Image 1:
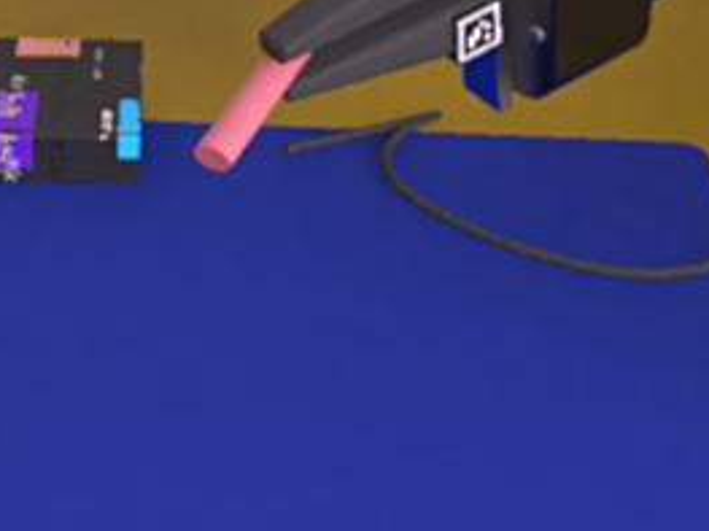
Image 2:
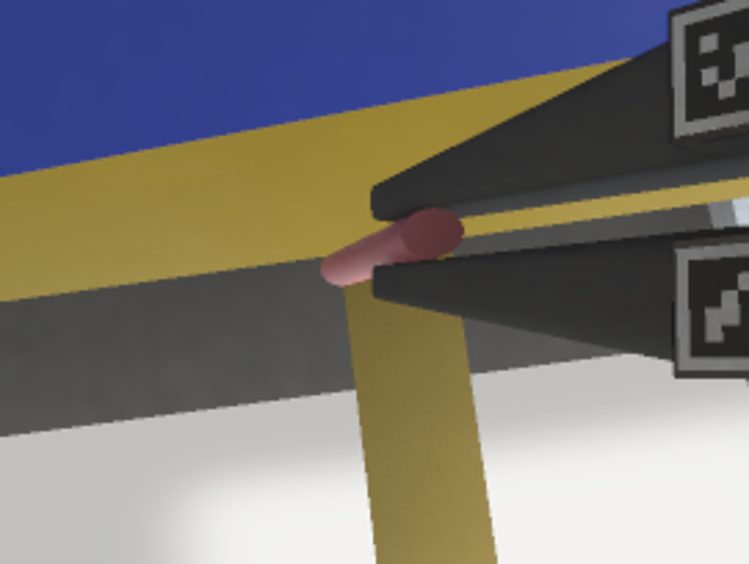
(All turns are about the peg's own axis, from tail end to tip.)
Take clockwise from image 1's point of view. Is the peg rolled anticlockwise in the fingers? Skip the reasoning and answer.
no

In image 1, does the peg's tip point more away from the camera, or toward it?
toward

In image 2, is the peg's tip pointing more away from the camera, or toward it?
away

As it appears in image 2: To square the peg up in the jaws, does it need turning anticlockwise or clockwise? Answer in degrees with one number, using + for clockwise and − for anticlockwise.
10.5

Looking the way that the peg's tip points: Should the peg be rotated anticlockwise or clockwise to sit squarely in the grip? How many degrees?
10.5° clockwise

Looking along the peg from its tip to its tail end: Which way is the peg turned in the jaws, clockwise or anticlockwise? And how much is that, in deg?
10.5° clockwise
